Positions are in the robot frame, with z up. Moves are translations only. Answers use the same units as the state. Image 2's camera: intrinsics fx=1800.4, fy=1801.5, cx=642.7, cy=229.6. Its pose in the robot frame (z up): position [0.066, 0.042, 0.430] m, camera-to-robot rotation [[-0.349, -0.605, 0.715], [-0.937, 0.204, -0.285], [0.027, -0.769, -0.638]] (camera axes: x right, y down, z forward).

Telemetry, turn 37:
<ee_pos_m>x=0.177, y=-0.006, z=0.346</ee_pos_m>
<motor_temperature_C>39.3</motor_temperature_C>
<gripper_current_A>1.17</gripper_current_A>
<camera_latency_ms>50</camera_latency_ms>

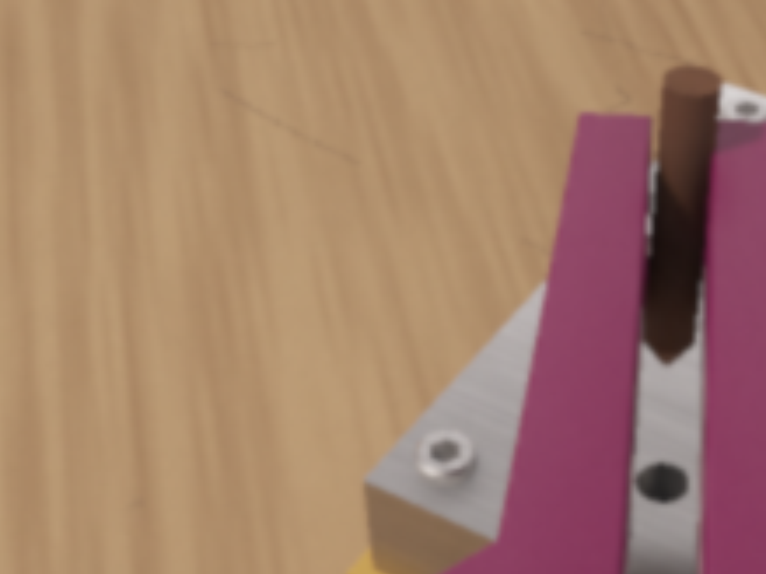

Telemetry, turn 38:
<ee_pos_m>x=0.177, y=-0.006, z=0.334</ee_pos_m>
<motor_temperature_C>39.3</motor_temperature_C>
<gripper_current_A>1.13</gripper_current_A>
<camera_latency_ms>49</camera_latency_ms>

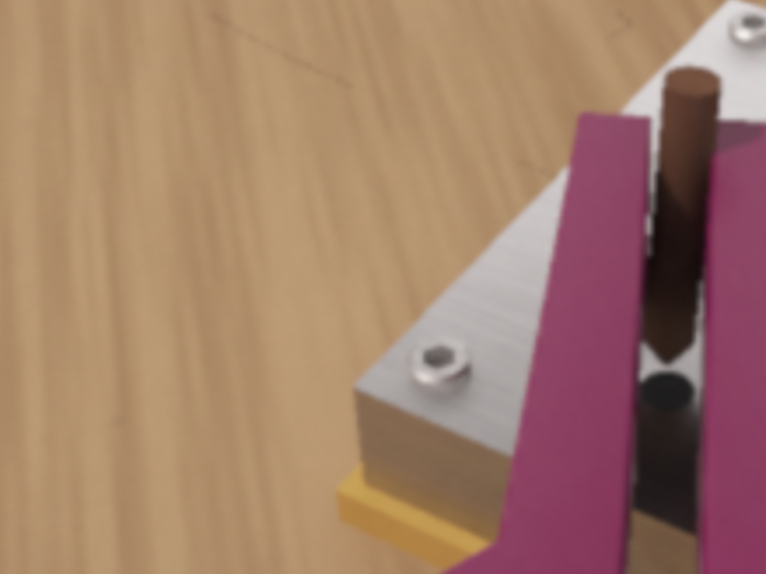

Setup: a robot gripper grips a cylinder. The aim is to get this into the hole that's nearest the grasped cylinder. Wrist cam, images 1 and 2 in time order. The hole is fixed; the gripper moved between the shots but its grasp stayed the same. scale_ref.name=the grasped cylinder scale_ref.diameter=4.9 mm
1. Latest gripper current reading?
1.13 A

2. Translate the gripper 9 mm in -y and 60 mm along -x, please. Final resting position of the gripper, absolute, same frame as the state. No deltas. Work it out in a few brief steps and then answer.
Now at x=0.177, y=-0.006, z=0.334
Move by x=-0.060, y=-0.009, z=0.000
x: 0.177 - 0.060 = 0.117
y: -0.006 - 0.009 = -0.015
z: 0.334 + 0.000 = 0.334
Answer: x=0.117, y=-0.015, z=0.334
